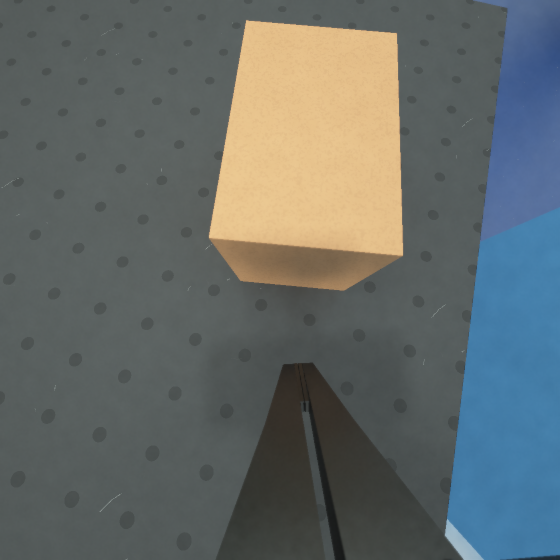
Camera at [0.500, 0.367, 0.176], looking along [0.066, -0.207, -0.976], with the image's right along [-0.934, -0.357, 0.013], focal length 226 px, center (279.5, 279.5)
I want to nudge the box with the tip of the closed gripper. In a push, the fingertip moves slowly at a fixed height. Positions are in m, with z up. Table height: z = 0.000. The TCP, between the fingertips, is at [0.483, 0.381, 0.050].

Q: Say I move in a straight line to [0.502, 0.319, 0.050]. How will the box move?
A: It slides along with almost no turn.

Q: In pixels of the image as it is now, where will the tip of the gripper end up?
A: [303, 251]

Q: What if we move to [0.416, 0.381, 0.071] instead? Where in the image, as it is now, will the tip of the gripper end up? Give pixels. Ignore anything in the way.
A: [456, 437]

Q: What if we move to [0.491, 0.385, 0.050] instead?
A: [280, 368]

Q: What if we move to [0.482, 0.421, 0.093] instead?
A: [269, 524]

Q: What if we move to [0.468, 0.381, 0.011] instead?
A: [314, 366]

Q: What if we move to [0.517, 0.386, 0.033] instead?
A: [240, 349]

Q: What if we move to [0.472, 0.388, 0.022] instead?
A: [307, 377]

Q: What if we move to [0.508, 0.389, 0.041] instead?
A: [250, 362]
